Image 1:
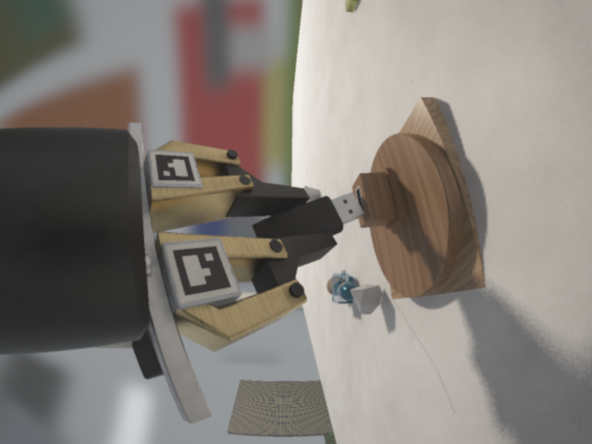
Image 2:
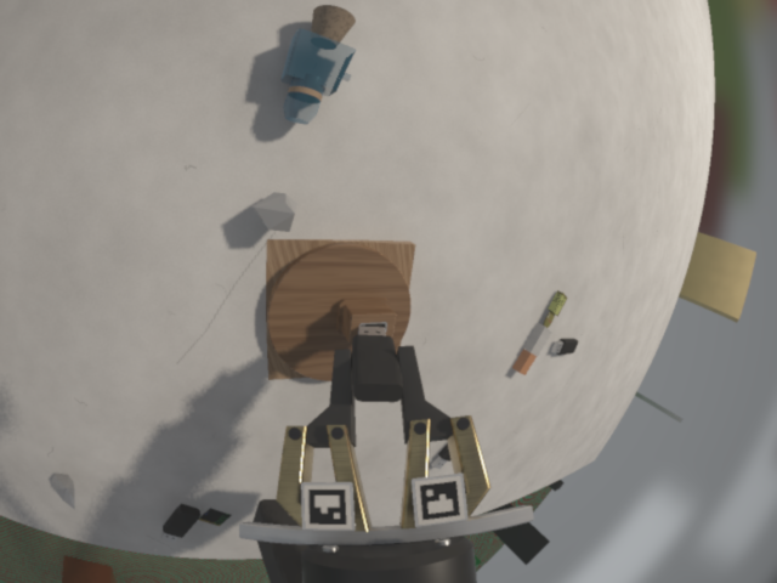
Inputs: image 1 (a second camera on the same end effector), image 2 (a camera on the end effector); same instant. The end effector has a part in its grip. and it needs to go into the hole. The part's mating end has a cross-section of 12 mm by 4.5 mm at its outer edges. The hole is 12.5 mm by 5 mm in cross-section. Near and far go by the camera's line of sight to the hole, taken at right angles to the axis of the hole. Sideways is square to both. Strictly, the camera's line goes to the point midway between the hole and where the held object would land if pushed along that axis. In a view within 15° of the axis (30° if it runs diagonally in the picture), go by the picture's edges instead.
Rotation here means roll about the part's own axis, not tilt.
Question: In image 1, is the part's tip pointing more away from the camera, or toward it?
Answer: Away

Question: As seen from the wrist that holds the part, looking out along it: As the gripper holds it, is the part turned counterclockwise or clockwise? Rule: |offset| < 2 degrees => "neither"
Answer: Clockwise

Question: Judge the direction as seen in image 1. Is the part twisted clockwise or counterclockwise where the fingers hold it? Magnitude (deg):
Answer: Clockwise, 8 degrees
